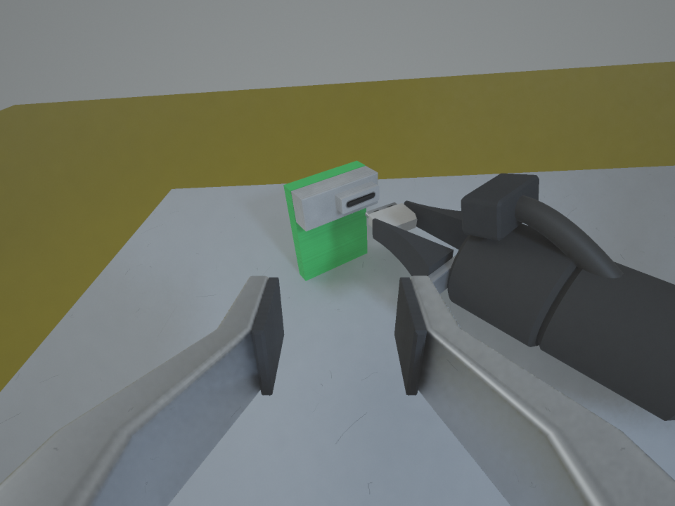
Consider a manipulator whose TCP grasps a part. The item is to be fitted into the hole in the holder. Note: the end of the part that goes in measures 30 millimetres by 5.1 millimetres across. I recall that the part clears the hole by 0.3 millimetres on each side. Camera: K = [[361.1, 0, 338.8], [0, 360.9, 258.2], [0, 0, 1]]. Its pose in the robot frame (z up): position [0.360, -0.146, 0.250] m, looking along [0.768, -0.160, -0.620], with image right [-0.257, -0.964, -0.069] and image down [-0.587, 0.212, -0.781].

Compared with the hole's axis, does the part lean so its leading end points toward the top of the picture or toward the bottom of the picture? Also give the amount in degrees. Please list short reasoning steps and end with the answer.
Leading end at (380, 209)
20 mm back along its center line: (394, 221)
If it were straight, that would be at (396, 219)
The difference has a component of 2.8 px toward the bottom of the picture
At about 1.31 px/mm, that's 2.8 / 1.31 = 2.1 mm
Its back end leans asin(2.1 / 20) = 6° that way, so its leading end points toward the top of the picture
Answer: 6° up
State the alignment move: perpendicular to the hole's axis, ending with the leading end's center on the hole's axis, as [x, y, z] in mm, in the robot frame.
[0.4, -1.4, -5.1]
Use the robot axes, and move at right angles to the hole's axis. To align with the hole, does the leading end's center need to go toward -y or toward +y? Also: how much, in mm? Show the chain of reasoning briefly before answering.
Move toward the bottom of the picture ≈ 2.6 mm, along [-0.21, 0.67, -0.71]
Move away from the viewer ≈ 4.6 mm, along [0.21, -0.68, -0.71]
y: 2.6 × 0.67 + 4.6 × -0.68 = -1.4 mm
Answer: 1.4 mm -y
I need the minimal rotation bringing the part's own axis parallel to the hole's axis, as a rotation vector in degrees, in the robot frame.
[-1, 4, 4]
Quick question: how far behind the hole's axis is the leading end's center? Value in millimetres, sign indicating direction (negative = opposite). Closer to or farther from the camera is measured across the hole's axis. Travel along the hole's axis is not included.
-4.6
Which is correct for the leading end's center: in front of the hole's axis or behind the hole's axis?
in front
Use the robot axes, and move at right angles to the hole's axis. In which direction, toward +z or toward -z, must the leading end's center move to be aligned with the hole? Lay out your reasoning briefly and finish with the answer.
Move toward the bottom of the picture ≈ 2.6 mm, along [-0.21, 0.67, -0.71]
Move away from the viewer ≈ 4.6 mm, along [0.21, -0.68, -0.71]
z: 2.6 × -0.71 + 4.6 × -0.71 = -5.1 mm
Answer: -z
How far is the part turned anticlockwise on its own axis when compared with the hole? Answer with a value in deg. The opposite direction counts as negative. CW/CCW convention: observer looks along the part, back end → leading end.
-1
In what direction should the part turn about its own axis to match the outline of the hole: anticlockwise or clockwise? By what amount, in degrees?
1° anticlockwise
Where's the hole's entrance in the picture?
(361, 199)
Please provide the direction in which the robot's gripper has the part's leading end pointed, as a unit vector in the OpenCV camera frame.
[-0.48, -0.58, 0.66]
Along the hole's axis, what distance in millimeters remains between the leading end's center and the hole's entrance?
30.2 mm
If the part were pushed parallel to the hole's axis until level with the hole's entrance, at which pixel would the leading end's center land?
(359, 195)
